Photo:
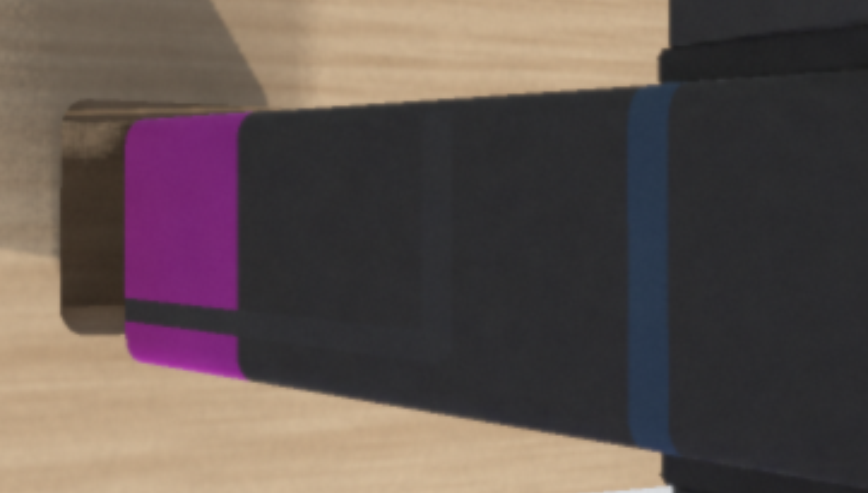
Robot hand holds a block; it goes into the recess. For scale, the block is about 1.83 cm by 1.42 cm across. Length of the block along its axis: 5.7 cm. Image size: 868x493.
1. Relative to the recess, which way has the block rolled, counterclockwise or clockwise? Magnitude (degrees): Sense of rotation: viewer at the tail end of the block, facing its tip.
1 degree counterclockwise
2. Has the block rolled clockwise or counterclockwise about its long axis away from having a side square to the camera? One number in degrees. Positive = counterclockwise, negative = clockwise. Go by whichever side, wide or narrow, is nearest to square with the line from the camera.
3
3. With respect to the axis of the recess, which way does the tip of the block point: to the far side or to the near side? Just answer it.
Near side
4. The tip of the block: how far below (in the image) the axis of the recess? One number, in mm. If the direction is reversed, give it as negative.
1.2
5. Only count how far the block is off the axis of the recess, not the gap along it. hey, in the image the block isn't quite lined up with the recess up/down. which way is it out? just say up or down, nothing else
down
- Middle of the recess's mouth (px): (189, 218)
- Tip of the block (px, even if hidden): (228, 238)
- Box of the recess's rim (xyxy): [59, 97, 309, 336]
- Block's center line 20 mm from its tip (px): (555, 252)
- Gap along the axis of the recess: 4.1 mm
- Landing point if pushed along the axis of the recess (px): (188, 235)
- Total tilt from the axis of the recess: 11 degrees
